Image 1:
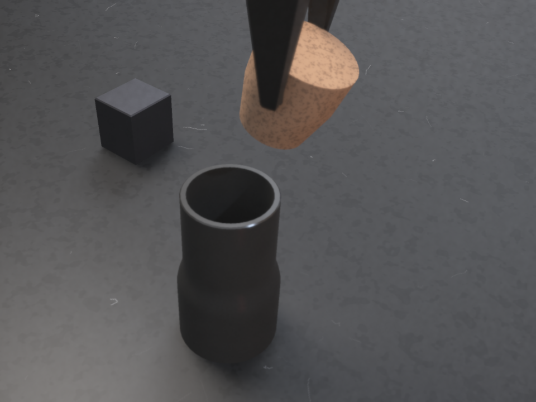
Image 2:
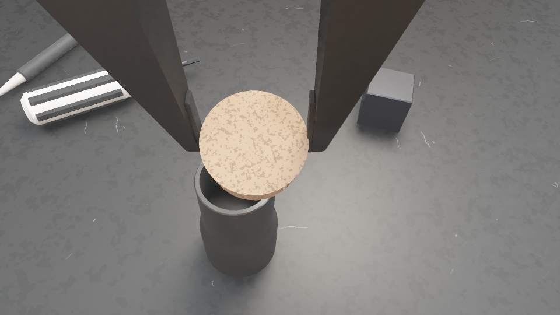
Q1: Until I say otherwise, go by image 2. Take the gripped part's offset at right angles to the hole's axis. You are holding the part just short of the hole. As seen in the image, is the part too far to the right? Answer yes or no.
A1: Yes

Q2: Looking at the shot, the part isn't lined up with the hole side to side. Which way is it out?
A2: Right

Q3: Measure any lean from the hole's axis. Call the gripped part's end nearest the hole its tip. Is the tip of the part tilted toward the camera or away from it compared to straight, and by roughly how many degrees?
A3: Away from the camera, 20°

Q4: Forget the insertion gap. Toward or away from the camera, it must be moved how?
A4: Away from the camera

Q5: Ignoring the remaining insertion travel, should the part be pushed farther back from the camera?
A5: Yes.
